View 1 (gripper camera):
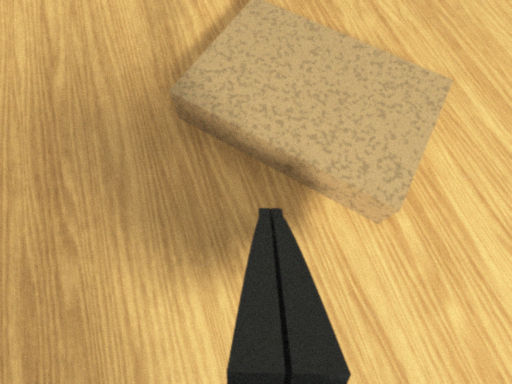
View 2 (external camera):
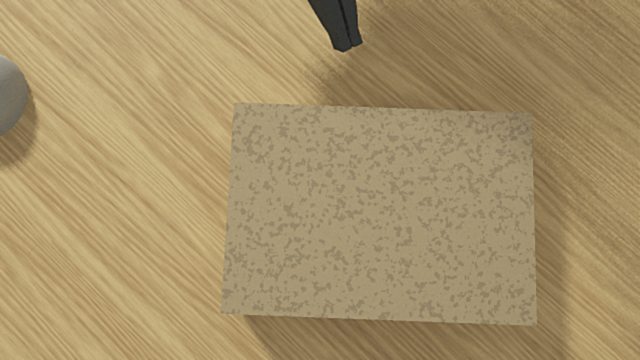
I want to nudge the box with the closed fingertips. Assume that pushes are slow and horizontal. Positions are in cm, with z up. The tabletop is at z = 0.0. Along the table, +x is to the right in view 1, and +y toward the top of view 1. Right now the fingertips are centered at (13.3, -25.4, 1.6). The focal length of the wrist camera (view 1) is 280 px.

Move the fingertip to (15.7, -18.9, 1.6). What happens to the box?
It slides along with almost no turn.
